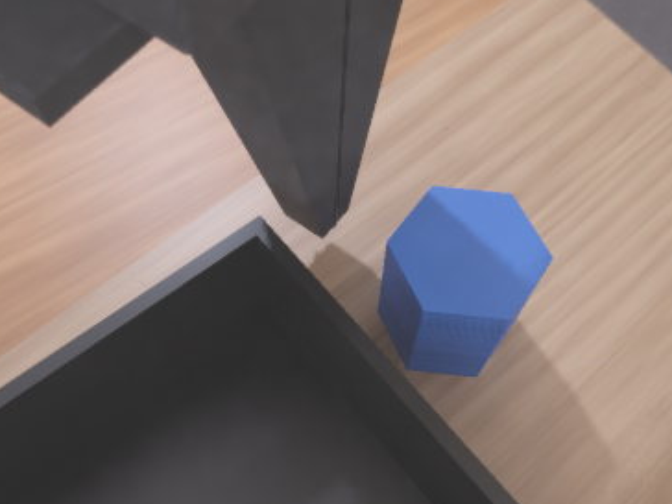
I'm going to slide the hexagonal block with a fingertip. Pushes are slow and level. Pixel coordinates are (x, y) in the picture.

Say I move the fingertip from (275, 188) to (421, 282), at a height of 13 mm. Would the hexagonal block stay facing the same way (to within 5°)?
Yes

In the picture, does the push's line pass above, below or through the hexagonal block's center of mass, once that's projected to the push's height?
Through it

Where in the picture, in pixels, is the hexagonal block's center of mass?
(455, 287)

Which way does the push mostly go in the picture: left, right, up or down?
right
